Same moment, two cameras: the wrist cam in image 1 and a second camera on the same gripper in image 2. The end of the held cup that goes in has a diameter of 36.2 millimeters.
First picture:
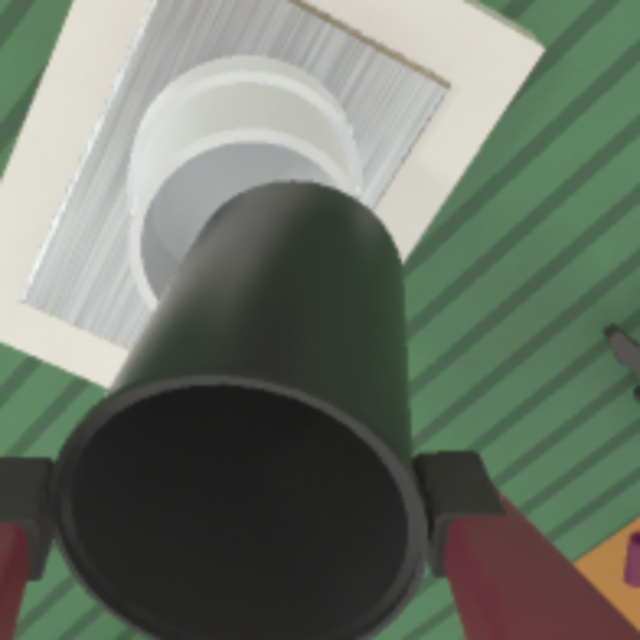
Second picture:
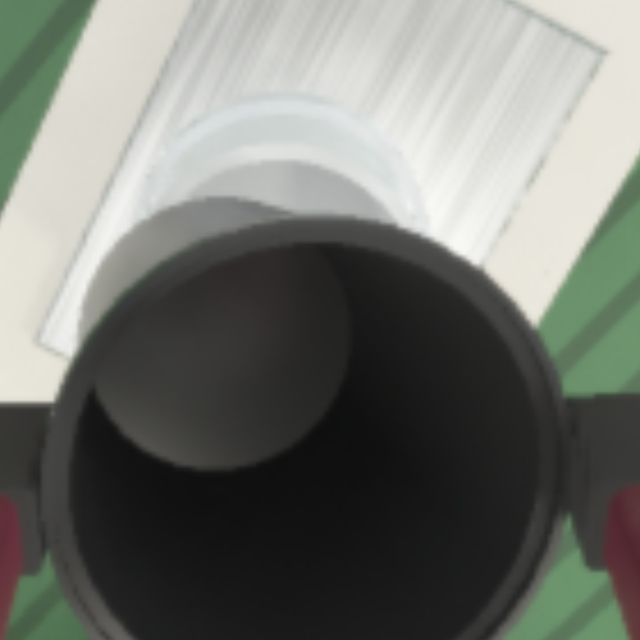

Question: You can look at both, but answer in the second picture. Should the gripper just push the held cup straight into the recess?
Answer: Not yet. Swing the held cup's rear end 10° left and 4° toward the bottom of the picture, pivoting on its tip. Move the held cup 8 mm right and 1 mm toward the top of the picture. Then push it straight in.
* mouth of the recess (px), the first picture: (247, 248)
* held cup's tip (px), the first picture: (294, 283)
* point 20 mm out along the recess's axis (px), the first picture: (249, 298)
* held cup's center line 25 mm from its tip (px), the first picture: (274, 364)
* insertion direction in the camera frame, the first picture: [0.03, -0.61, 0.79]
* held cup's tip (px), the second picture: (218, 339)
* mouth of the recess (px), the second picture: (278, 301)
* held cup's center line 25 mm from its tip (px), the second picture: (247, 384)
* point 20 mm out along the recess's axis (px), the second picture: (277, 342)
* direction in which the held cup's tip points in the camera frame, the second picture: [-0.14, -0.30, 0.94]
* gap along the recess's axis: 16 mm
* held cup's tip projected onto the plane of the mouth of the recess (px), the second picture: (223, 307)
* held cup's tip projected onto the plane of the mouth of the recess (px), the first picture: (289, 244)
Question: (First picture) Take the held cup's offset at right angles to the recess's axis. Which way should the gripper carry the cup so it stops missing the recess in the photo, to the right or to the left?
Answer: It should carry it to the left.
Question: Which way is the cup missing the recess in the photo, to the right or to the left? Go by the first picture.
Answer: It's missing it to the right.
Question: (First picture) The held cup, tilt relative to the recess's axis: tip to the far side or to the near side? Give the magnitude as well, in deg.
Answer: 3° to the near side
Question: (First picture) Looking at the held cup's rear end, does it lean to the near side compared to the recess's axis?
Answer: no
